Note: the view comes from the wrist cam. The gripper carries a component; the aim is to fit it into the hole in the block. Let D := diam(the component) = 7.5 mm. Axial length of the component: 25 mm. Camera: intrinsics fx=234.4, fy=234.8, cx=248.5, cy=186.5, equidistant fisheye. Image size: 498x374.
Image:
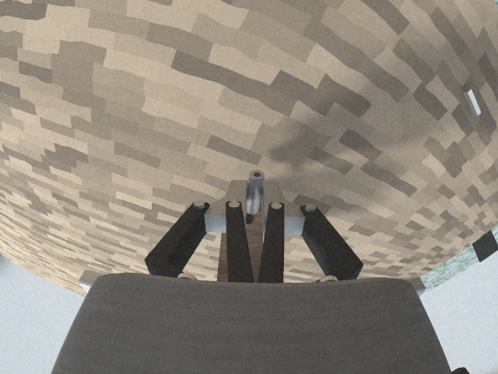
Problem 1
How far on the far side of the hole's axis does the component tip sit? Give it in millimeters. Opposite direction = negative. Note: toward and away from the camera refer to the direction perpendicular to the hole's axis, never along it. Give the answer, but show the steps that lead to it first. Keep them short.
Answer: Tip at (251, 209), hole at (247, 218)
Gap along the axis ≈ 7.1 mm
Pushed straight in, it lands at (251, 216)
Its miss has a component of 2.0 px further from the camera
Scale that way ≈ 1.38 px/mm
Offset = 2.0 / 1.38 = 1.4 mm
Answer: 1.4

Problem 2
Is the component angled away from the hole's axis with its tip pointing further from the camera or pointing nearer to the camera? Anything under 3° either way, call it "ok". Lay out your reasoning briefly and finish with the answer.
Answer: If it were straight, the component would be seen about 38° from end-on
It's seen about 43° from end-on
Its rear end leans 43 - 38 = 5° further from the camera, so its tip points nearer to the camera
Answer: Nearer

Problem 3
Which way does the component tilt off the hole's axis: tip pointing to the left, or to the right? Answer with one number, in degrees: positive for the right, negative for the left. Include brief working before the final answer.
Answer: Tip at (251, 209)
20 mm back along its center line: (255, 182)
If it were straight, that would be at (253, 184)
The difference has a component of 2.1 px to the right
At about 1.99 px/mm, that's 2.1 / 1.99 = 1.1 mm
Its rear end leans asin(1.1 / 20) = 3° that way, so its tip points to the left
Answer: -3

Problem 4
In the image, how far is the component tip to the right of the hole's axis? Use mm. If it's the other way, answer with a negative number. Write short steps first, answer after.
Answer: Tip at (251, 209), hole at (247, 218)
Gap along the axis ≈ 7.1 mm
Pushed straight in, it lands at (251, 216)
Its miss has a component of 3.6 px to the right
Scale that way ≈ 1.71 px/mm
Offset = 3.6 / 1.71 = 2.1 mm
Answer: 2.1
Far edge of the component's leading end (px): (252, 204)
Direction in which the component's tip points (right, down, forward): [-0.10, 0.74, 0.67]
